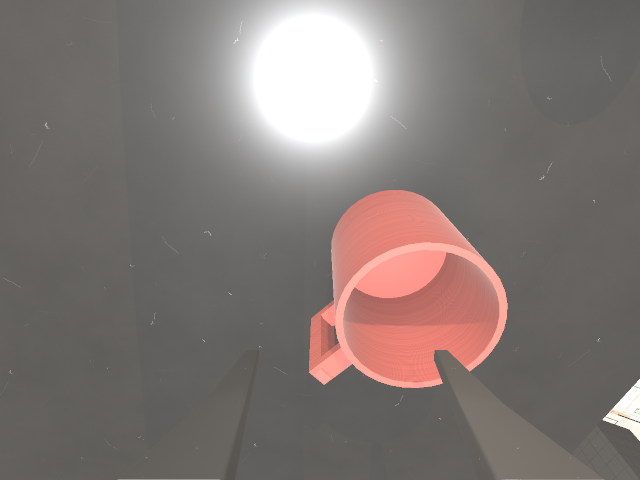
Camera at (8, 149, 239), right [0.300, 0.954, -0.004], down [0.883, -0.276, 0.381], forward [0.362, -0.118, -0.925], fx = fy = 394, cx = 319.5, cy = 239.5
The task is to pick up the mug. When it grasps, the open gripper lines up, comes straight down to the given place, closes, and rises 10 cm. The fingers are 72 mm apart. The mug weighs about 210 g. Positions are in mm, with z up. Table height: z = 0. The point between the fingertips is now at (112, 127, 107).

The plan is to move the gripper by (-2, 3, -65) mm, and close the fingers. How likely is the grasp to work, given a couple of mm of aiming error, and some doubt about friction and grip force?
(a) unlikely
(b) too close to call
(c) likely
c
